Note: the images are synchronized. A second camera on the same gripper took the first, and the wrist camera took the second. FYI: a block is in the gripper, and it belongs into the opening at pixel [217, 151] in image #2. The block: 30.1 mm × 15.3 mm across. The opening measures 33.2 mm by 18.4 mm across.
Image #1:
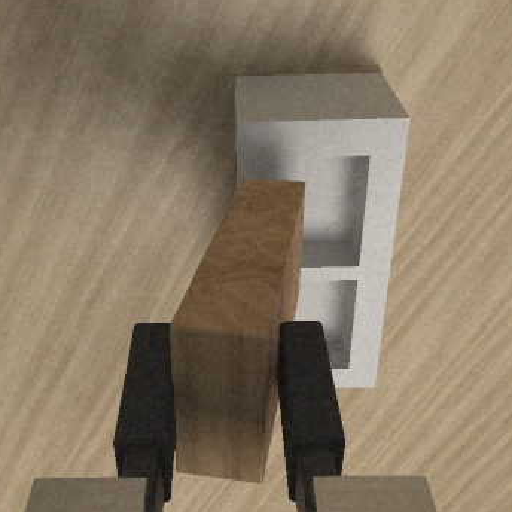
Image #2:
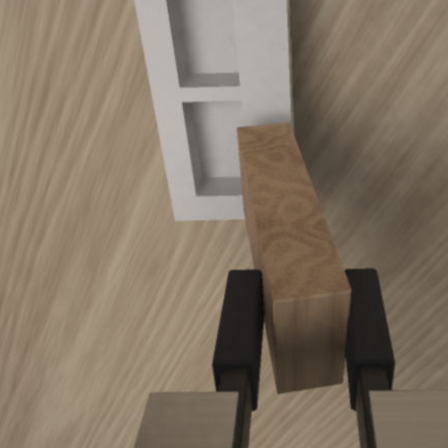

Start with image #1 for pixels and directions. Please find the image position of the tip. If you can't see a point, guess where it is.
(272, 236)

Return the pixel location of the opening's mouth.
(329, 214)

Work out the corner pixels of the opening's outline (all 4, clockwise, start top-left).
(297, 157), (370, 155), (359, 266), (293, 268)

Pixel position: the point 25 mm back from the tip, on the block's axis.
(257, 282)

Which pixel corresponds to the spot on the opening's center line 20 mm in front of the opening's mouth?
(340, 254)

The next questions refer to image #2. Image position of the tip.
(265, 168)

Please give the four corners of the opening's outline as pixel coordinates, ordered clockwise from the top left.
(181, 102), (241, 100), (249, 195), (196, 196)

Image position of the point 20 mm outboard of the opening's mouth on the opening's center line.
(208, 180)

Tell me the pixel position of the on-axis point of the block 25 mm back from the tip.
(277, 217)

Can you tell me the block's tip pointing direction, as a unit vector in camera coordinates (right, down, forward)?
[-0.18, -0.63, 0.75]

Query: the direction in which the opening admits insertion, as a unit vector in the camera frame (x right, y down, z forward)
[0.00, -0.56, 0.83]

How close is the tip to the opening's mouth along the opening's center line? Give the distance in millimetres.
11.9 mm

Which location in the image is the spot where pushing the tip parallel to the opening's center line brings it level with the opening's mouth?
(267, 152)

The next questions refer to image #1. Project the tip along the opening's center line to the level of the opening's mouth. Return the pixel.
(269, 213)

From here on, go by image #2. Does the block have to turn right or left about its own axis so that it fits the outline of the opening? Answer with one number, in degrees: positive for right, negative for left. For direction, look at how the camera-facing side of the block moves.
-1

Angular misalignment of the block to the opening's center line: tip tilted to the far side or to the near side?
near side

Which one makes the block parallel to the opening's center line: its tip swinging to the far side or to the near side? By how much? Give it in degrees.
3° to the far side

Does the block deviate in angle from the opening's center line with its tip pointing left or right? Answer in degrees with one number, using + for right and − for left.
-12

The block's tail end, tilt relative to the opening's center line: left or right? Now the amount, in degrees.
12° right
